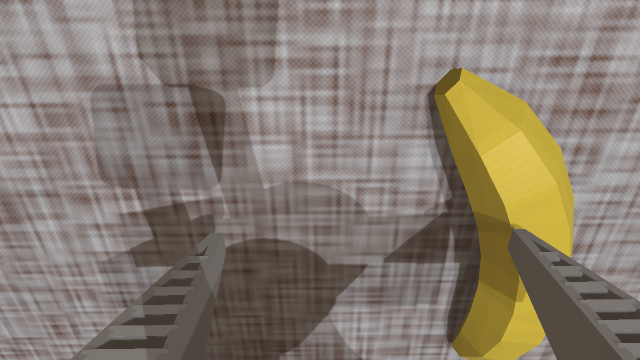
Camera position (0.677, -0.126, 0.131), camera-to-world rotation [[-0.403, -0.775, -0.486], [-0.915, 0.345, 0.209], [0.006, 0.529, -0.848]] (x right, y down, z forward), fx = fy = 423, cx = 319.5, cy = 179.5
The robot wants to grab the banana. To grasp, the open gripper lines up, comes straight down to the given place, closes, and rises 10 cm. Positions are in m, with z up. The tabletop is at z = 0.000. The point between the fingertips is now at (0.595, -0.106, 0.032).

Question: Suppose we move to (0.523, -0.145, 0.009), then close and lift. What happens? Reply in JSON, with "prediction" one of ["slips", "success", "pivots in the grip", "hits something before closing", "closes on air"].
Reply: {"prediction": "success"}

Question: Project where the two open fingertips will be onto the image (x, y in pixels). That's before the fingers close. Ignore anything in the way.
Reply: (406, 299) and (617, 296)

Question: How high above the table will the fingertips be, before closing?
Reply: 0.009 m
